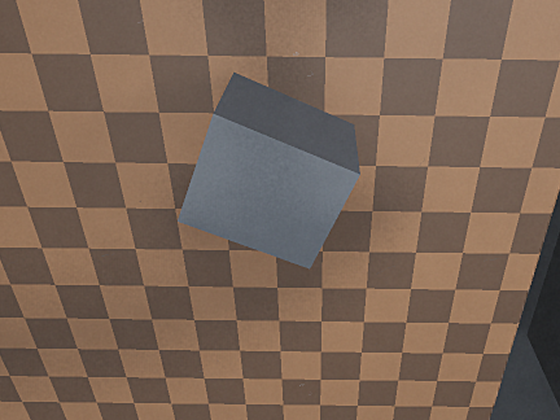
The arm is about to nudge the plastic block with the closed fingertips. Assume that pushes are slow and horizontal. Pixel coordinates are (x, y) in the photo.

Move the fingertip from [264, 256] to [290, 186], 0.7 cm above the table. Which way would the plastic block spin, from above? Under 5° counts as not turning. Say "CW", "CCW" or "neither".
CCW
